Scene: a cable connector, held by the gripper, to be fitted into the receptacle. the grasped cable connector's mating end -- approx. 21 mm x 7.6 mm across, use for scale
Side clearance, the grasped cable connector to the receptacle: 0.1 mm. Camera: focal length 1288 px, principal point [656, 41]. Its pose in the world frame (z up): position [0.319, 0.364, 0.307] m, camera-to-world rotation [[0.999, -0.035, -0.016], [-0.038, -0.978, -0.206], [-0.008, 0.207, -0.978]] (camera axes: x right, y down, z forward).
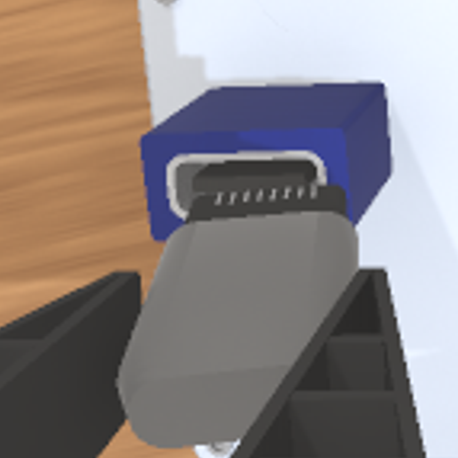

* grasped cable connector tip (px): [270, 213]
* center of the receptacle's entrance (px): [247, 185]
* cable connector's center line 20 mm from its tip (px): [256, 280]
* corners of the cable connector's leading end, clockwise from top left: [189, 195], [345, 182], [349, 230], [195, 244]
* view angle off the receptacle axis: 25 degrees
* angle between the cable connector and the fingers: 13 degrees
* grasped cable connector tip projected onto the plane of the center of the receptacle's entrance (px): [289, 192]
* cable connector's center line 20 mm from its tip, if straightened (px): [222, 267]
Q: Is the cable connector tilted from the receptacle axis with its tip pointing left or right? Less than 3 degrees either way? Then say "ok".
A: left
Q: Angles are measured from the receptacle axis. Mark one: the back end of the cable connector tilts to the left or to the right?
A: right
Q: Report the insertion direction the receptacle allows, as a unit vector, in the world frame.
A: [0.00, 0.00, -1.00]
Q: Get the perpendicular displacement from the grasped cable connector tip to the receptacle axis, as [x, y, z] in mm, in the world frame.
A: [-6.2, 1.2, 0.0]
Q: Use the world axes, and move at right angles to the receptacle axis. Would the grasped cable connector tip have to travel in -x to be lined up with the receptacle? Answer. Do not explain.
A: yes
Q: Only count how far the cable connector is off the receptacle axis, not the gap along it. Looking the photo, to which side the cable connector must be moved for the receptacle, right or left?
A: Left
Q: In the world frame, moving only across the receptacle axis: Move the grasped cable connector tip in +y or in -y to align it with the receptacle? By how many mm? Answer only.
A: 1 mm +y
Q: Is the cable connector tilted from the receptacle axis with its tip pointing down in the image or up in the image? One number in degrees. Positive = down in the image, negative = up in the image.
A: -6
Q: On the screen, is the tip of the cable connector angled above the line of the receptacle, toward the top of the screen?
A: Yes
